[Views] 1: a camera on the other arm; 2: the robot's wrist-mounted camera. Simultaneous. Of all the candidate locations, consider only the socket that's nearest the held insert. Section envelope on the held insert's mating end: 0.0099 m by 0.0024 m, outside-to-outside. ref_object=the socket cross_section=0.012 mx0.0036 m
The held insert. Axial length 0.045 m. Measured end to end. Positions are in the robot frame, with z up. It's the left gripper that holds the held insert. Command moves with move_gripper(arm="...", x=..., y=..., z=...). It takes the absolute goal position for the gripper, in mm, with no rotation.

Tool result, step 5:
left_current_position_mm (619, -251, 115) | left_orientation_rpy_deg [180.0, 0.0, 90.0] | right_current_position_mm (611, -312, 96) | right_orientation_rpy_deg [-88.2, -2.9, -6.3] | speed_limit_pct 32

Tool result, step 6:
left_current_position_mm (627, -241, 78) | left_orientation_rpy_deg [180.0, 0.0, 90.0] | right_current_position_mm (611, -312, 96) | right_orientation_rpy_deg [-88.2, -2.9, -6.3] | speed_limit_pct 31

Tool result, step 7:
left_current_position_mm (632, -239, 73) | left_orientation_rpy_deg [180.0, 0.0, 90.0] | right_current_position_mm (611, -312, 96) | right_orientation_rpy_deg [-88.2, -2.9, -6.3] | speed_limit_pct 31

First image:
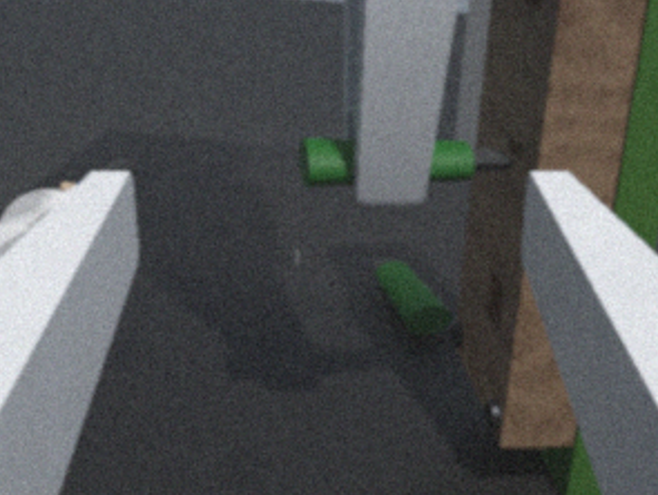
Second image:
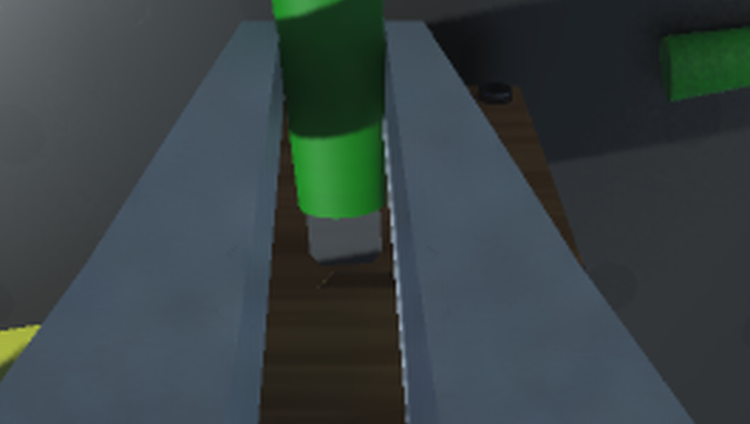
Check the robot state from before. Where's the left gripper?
(632, -239, 73)

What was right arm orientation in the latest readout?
[-88.2, -2.9, -6.3]

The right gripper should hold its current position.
move_gripper(arm="right", x=611, y=-312, z=96)
